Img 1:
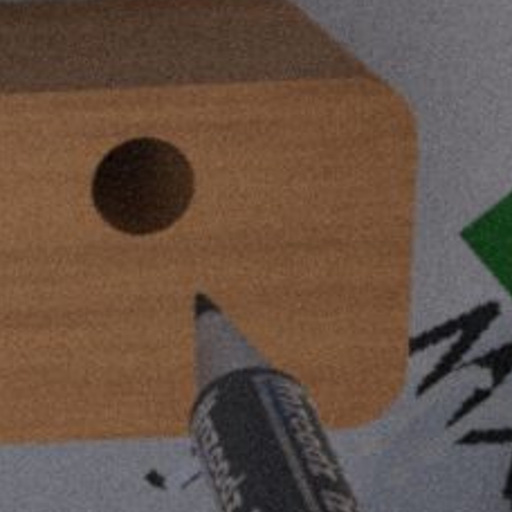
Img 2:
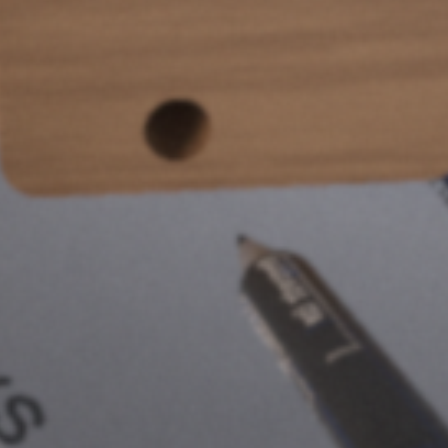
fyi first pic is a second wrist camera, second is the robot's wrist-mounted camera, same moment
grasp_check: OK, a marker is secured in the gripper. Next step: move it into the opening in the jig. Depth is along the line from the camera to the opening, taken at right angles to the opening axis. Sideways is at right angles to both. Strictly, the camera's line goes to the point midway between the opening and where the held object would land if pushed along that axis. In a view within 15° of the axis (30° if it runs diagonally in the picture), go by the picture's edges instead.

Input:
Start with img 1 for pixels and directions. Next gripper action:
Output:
Tilt the marker's back end 9° toward the top of the picture, pivoting on its leading end. Move the marker 3 mm right and 1 mm toward the bottom of the picture. Then slide it straight in.
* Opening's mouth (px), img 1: x=142, y=186
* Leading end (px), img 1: x=200, y=297
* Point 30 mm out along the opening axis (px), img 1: x=205, y=278
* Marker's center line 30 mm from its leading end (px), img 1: x=272, y=470
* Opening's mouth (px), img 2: x=177, y=129
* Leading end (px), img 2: x=240, y=238
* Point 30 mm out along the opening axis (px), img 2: x=212, y=206
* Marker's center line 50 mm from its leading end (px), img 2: x=344, y=375
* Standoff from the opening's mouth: 38 mm
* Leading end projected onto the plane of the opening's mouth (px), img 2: x=192, y=136
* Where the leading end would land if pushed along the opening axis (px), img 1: x=120, y=176
